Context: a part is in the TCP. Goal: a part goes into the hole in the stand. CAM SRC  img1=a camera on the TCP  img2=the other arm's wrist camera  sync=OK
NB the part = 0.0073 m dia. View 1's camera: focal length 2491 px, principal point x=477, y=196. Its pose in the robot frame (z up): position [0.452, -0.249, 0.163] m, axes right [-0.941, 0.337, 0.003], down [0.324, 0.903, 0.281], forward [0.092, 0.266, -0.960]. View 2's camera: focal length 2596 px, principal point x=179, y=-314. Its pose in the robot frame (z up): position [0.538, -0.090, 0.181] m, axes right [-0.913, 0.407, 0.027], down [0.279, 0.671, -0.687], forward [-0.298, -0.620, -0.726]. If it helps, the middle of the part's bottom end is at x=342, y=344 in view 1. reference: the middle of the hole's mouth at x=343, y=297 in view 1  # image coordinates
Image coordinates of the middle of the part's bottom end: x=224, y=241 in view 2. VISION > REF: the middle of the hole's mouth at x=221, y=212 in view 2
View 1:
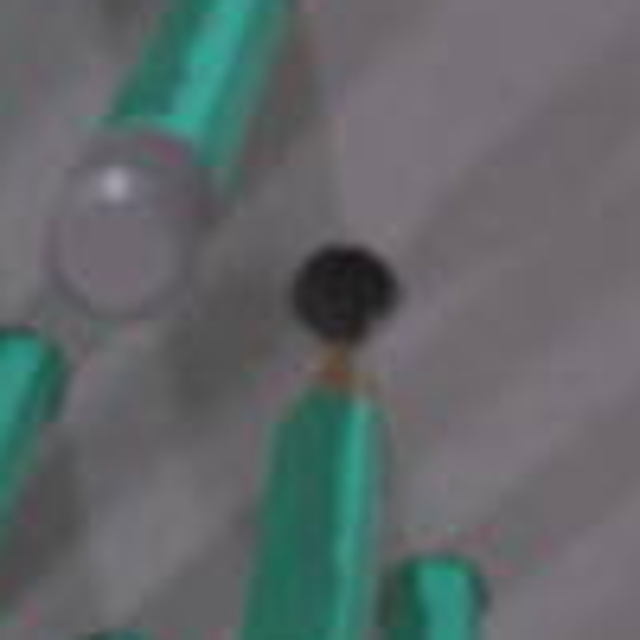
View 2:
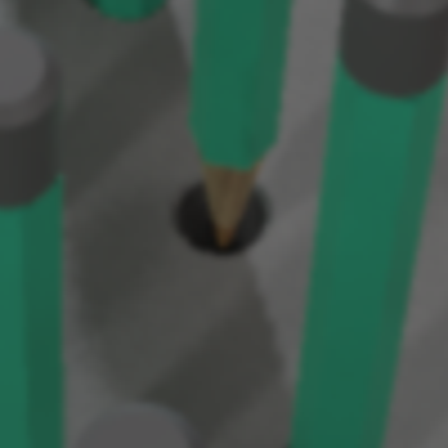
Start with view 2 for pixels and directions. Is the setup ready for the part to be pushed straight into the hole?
No. Move the part 3 mm farther from the camera. Then guide it straight in.
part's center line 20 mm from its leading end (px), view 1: x=327, y=453
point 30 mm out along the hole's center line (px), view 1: x=320, y=451
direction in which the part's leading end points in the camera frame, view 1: [0.00, -0.31, 0.95]
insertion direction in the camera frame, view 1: [0.00, -0.28, 0.96]
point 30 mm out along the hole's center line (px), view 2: x=236, y=3
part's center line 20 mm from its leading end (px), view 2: x=234, y=113
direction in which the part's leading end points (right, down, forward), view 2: [-0.03, 0.67, 0.74]
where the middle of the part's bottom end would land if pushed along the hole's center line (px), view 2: x=223, y=247
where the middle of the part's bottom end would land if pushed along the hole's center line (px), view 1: x=343, y=340
